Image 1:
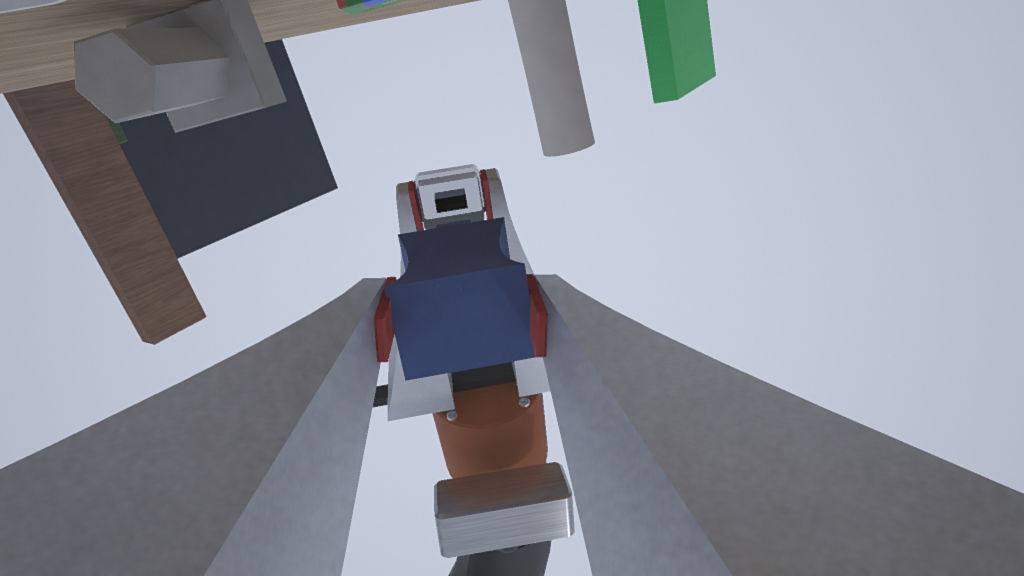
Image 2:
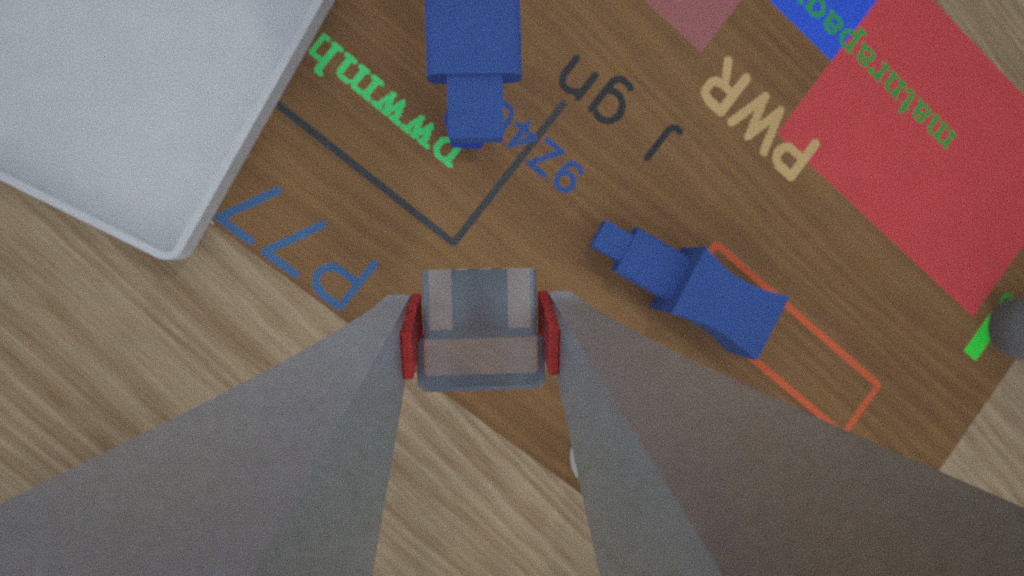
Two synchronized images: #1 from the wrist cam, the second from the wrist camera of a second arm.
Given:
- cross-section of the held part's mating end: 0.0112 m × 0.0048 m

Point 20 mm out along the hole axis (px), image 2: (477, 174)
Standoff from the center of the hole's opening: 26.6 mm

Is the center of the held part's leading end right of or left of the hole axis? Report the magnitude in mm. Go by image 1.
0.4 mm right
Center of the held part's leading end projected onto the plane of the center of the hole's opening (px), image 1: (452, 210)
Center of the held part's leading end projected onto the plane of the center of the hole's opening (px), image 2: (479, 269)
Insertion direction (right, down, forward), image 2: [0.02, 1.00, 0.03]

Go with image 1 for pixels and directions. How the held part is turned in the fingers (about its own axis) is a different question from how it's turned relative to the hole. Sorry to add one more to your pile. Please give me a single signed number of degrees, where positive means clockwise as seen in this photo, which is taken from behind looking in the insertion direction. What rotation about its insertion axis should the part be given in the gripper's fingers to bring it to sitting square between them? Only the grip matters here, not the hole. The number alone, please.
8

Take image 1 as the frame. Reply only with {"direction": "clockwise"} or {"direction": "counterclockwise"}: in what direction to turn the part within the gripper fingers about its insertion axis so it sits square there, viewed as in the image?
{"direction": "clockwise"}
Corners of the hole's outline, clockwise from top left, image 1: (434, 199), (465, 194), (468, 208), (436, 213)
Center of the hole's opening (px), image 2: (479, 269)
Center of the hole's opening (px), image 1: (451, 203)

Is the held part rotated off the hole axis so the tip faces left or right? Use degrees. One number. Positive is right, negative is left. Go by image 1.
0
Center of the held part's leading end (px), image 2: (476, 140)

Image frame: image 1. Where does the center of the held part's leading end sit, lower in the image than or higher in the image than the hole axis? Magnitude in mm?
2.7 mm lower

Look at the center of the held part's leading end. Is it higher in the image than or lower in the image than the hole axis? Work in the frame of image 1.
Lower
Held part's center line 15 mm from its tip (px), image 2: (474, 66)
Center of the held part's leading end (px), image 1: (454, 228)
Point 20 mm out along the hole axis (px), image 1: (452, 216)
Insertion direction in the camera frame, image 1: [-0.12, -0.33, 0.94]
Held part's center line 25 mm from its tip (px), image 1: (456, 250)
